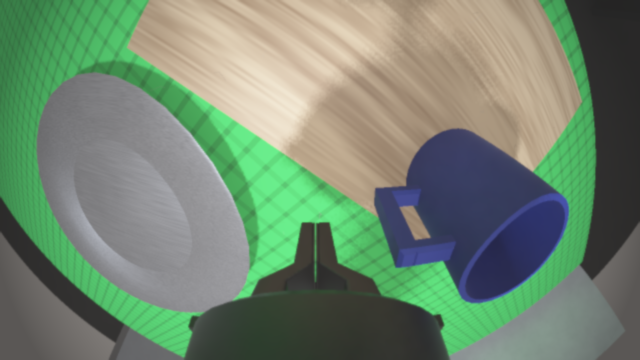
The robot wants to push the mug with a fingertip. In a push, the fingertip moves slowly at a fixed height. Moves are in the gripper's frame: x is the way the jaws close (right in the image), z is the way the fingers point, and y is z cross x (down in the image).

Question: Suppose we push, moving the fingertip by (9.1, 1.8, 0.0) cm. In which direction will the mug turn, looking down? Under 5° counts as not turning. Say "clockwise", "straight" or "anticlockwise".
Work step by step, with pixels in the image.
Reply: The push goes from (315, 240) to (461, 253).
In the image, it goes mostly right.
The center of mass is at (468, 204). Projected to the push's height, it's at (480, 218).
The push's line passes below the center of mass.
Pushing right, below the center of mass, turns it counterclockwise.
Answer: anticlockwise

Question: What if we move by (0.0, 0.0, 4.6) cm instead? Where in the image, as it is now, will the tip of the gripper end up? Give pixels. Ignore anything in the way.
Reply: (315, 192)
